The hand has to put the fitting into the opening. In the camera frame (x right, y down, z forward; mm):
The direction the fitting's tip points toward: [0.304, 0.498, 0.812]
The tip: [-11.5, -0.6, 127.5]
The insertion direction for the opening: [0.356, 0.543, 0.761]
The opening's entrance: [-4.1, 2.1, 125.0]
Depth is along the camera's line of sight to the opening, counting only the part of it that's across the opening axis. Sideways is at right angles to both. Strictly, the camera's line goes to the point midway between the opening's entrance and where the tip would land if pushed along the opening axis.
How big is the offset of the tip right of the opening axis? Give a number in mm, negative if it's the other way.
-4
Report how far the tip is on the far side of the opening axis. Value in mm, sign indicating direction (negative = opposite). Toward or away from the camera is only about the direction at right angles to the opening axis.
7
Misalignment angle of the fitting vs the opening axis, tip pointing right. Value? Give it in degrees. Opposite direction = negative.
-0.7
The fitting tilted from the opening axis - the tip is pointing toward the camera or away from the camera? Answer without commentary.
Away
